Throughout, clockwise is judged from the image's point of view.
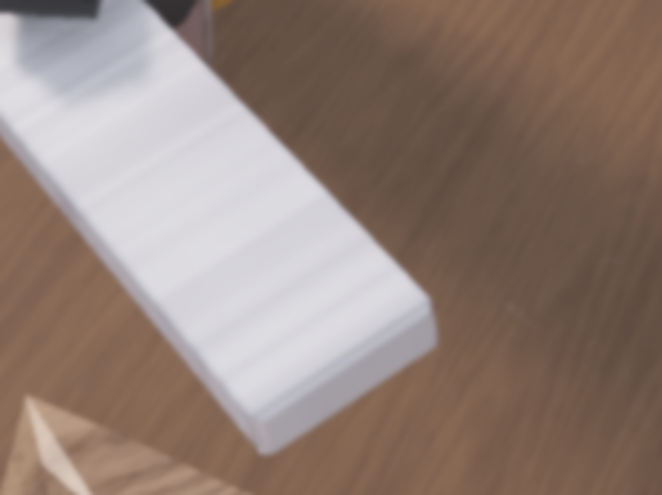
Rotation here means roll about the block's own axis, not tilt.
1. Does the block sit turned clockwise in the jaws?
no
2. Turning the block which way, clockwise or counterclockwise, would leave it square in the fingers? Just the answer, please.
clockwise
